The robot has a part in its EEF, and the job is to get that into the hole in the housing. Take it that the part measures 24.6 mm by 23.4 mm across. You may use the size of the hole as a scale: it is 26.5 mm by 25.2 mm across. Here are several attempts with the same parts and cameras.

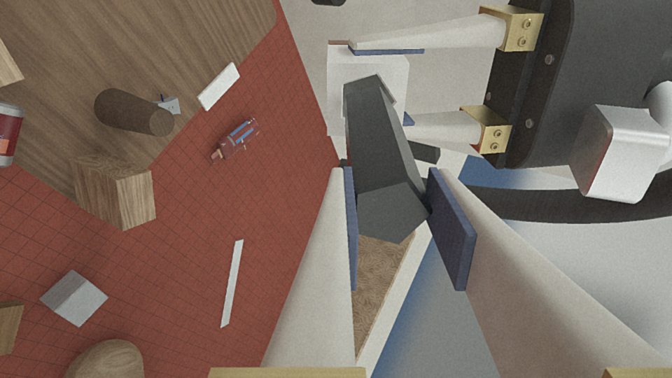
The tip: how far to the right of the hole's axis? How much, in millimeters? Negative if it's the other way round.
0
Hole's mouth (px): (366,101)
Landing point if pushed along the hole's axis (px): (366,101)

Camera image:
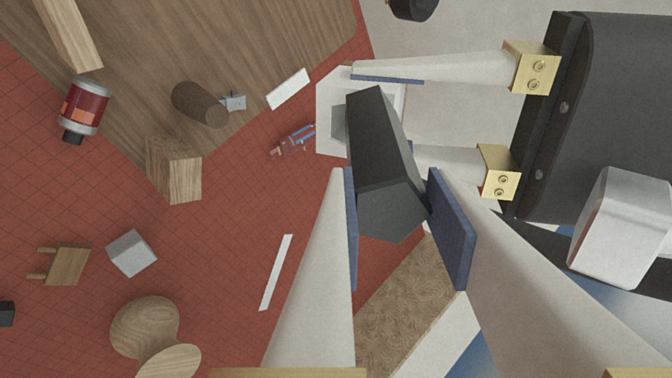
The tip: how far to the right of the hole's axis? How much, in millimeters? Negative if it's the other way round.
8
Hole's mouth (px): (352,125)
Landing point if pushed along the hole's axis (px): (369,107)

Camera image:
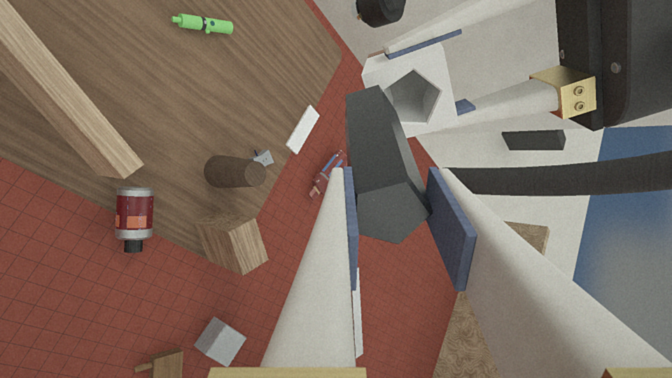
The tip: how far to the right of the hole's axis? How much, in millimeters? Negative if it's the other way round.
-20
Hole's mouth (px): (410,100)
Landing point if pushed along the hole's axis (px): (369,103)

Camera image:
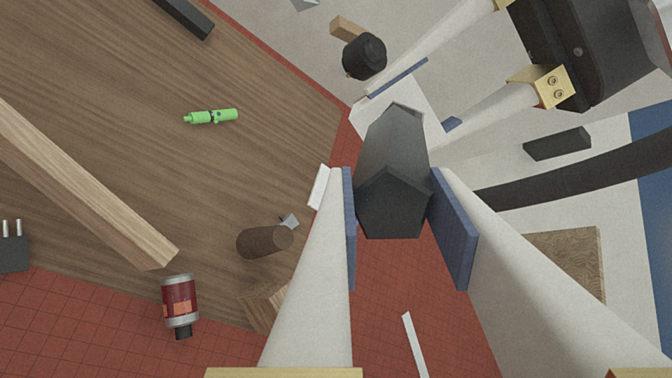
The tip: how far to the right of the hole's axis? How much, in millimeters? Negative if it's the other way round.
-2
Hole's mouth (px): (398,128)
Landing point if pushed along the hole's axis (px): (394,123)
